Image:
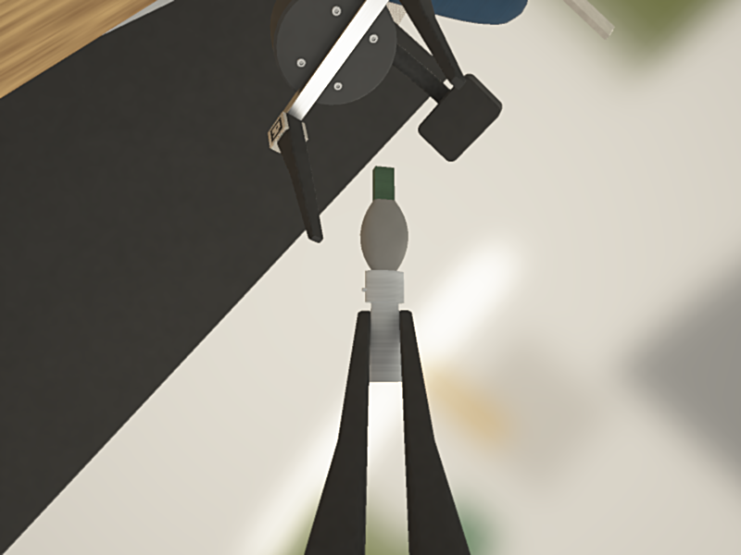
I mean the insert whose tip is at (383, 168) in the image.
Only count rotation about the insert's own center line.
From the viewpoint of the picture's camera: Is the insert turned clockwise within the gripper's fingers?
Yes
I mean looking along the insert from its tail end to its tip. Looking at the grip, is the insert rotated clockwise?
Yes
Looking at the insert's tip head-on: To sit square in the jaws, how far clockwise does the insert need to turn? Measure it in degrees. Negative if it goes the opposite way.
16
